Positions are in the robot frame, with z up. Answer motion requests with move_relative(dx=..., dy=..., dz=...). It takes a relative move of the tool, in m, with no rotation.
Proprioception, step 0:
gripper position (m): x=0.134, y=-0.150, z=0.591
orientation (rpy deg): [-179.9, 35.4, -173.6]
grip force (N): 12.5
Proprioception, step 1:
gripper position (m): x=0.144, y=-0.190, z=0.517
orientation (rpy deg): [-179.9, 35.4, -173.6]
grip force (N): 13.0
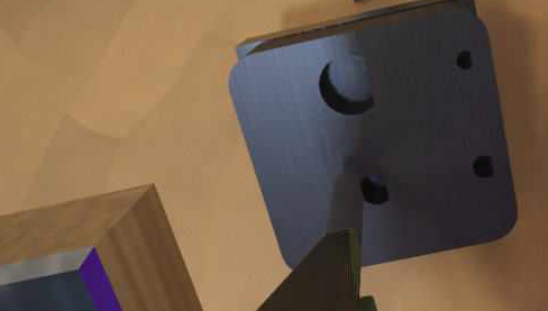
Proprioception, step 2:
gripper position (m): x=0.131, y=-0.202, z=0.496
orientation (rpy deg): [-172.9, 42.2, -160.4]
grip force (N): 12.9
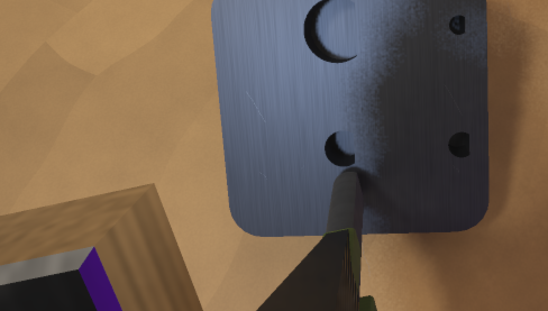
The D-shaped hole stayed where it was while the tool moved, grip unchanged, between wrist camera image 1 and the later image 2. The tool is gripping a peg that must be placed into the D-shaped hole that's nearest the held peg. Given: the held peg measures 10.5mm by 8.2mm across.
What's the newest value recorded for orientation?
[-172.9, 42.2, -160.4]

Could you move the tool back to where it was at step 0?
move_relative(dx=0.003, dy=0.052, dz=0.095)
